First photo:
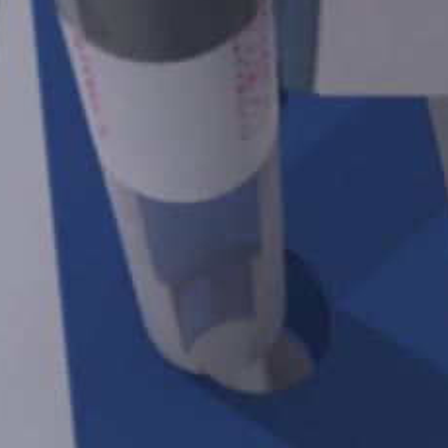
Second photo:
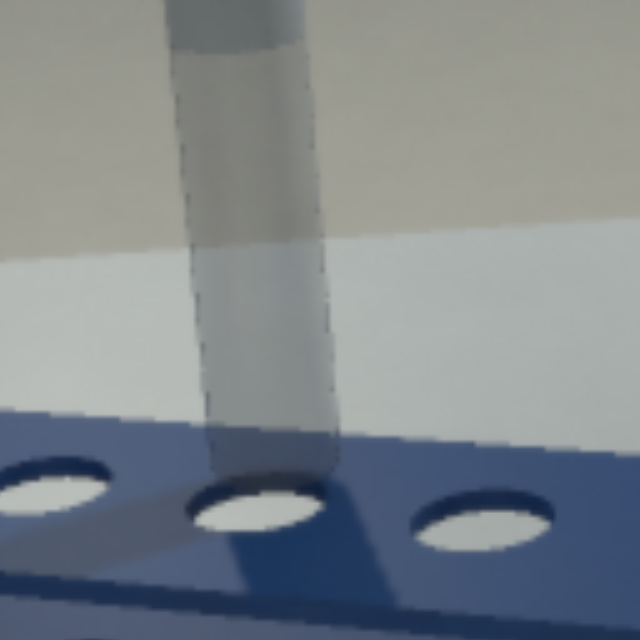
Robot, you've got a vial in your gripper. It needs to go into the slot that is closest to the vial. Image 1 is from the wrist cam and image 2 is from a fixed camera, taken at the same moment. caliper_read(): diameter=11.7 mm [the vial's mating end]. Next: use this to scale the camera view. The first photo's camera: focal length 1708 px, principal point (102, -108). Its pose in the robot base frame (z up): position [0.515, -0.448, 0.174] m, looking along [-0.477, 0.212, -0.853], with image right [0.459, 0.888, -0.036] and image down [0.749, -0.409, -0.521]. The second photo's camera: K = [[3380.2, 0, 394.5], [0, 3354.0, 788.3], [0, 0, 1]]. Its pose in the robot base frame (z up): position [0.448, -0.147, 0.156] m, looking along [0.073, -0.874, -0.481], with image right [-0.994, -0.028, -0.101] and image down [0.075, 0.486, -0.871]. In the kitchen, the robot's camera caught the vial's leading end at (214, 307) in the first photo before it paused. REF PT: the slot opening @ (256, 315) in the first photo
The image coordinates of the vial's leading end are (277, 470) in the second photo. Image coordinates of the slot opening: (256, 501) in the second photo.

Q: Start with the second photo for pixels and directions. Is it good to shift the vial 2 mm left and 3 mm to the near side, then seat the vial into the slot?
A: Not yet. Swing the vial's top 2° left and 3° to the near side, pivoting on its tip. Then make that move, and guide it straight in.
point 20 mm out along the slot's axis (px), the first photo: (267, 229)
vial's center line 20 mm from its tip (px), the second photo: (257, 254)
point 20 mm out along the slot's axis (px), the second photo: (228, 290)
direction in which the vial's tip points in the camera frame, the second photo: [0.07, 0.90, 0.43]
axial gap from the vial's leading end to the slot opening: 2 mm
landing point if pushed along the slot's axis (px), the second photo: (279, 486)
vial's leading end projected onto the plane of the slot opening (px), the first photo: (213, 313)
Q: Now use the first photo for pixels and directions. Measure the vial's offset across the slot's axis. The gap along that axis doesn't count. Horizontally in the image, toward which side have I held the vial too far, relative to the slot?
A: The left.
